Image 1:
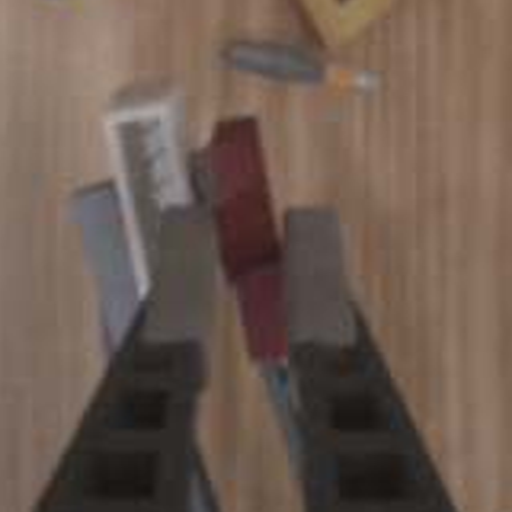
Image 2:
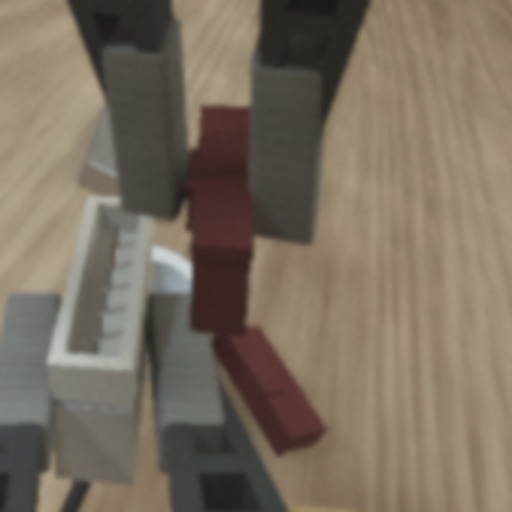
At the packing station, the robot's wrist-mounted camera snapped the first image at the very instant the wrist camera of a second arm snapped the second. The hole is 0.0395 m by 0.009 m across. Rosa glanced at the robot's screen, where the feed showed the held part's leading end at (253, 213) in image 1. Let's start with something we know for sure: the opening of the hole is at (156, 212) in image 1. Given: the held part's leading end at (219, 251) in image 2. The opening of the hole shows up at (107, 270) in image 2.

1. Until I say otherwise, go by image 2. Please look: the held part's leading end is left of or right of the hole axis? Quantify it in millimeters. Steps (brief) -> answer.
Leading end at (219, 251), hole at (107, 270)
Gap along the axis ≈ 7.2 mm
Pushed straight in, it lands at (217, 283)
Its miss has a component of 110.7 px right
Scale that way ≈ 5.64 px/mm
Offset = 110.7 / 5.64 = 19.6 mm
=> right, 19.6 mm

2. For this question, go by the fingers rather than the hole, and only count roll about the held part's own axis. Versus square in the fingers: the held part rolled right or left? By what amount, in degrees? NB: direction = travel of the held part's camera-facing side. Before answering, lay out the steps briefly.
Across its leading end, its midline runs from (194, 249) to (244, 253)
Square in the fingers, that would run from (195, 246) to (244, 256)
So it's rolled about 11° right
=> right, 11°

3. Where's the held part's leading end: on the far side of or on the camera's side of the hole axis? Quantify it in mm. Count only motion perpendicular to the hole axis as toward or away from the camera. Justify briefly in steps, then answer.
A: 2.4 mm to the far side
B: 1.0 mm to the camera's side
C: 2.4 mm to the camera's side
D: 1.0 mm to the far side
Image 2: leading end at (219, 251), hole at (107, 270)
Image 1: leading end at (253, 213), hole at (156, 212)
Let g be the gap along the axis, d the offset away from image 2's camera, and s the offset to the right in image 2
s ≈ 19.6 mm
In image 2 it looks 2.8 mm out along the axis: 0.76 g + 0.65 d - 0.06 s = 2.8
In image 1 it looks -4.3 mm out along the axis: 0.38 g - 0.81 d - 0.46 s = -4.3
Solving: g = 7.3 mm, d = -2.4 mm
=> C
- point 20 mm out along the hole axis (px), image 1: (144, 254)
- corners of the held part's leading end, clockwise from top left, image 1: (213, 121), (256, 113), (291, 303), (249, 311)
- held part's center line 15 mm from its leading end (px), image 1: (254, 245)
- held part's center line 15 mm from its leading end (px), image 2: (222, 178)
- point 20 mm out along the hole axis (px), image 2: (104, 178)
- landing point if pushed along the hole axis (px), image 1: (252, 200)

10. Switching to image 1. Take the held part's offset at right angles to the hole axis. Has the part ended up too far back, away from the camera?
No
